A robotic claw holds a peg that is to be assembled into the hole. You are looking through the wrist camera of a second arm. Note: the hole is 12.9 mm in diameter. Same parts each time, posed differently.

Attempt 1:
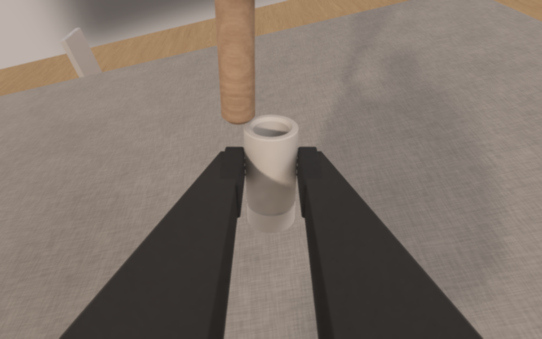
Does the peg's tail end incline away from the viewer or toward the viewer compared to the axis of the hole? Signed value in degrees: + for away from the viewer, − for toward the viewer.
-2

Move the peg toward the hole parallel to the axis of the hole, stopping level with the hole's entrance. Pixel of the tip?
(238, 122)

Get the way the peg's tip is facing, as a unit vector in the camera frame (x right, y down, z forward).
[-0.02, 0.81, 0.58]

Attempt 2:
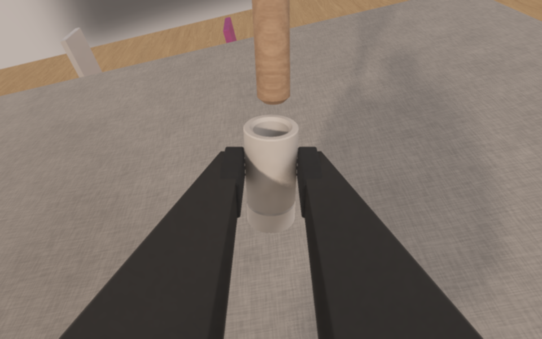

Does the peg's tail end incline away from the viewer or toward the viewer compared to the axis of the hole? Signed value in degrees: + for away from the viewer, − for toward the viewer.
3

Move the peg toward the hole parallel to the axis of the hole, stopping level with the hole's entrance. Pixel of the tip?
(273, 115)

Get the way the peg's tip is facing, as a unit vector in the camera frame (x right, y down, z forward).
[0.03, 0.86, 0.51]

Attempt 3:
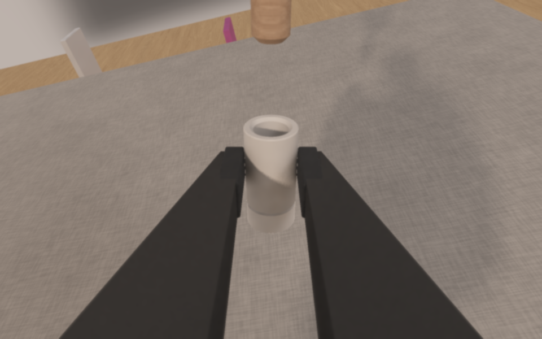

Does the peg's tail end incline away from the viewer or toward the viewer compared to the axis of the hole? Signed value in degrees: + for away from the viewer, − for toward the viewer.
0

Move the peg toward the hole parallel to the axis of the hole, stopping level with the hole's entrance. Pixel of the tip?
(270, 126)

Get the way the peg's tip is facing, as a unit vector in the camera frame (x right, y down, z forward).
[0.00, 0.83, 0.56]

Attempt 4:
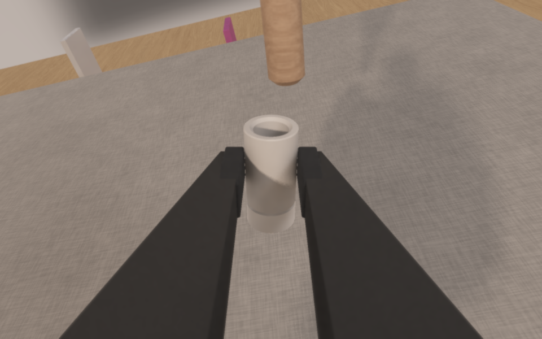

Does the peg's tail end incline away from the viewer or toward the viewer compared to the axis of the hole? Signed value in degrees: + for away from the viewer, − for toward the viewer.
0

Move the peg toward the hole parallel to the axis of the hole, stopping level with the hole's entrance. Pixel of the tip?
(285, 127)

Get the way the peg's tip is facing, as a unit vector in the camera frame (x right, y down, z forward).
[0.10, 0.82, 0.56]

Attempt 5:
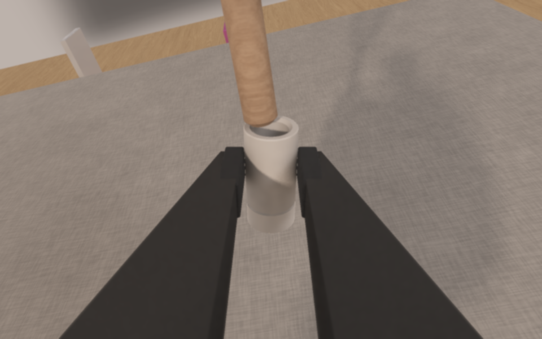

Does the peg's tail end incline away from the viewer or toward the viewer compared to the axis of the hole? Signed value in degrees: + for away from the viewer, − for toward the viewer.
4

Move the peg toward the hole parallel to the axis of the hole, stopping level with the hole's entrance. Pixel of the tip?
(261, 126)

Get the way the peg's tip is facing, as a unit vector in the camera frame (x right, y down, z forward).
[0.14, 0.85, 0.50]
